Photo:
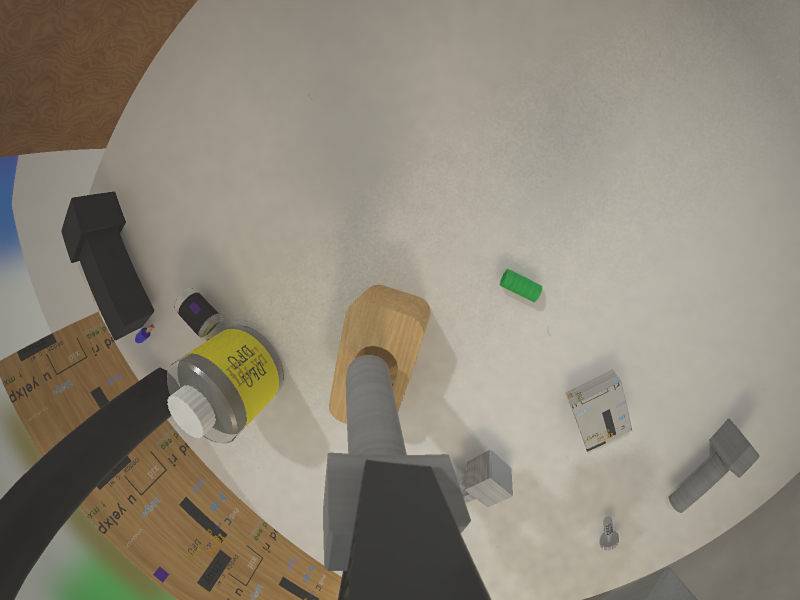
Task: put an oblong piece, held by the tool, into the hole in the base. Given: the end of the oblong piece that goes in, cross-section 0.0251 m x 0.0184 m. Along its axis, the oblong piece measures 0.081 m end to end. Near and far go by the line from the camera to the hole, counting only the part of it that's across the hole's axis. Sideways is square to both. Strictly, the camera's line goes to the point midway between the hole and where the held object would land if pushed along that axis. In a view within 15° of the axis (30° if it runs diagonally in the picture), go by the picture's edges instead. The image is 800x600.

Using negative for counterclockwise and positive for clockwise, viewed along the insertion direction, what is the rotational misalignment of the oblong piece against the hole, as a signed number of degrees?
-2°
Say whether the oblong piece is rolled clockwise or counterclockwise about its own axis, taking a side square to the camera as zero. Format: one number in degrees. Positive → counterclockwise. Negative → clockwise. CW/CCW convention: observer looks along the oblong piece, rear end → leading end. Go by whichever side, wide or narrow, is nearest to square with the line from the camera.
-13
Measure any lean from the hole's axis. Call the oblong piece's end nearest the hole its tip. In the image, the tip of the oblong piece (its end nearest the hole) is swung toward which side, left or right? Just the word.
left
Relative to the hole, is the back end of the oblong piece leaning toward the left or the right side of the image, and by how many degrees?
Toward the right side, 22 degrees
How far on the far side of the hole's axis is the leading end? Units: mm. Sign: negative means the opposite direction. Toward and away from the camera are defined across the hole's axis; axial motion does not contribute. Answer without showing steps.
-5
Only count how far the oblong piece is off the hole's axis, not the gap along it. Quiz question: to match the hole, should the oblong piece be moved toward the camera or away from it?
Away from it
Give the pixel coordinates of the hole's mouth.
(374, 371)
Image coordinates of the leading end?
(366, 377)
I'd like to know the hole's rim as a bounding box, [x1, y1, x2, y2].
[352, 346, 397, 394]
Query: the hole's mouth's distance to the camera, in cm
15.8 cm
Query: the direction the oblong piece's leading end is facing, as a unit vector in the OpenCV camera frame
[-0.15, -0.43, 0.89]
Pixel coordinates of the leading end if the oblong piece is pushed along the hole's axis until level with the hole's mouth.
(375, 363)
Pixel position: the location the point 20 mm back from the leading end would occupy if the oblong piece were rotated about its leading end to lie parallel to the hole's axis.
(351, 403)
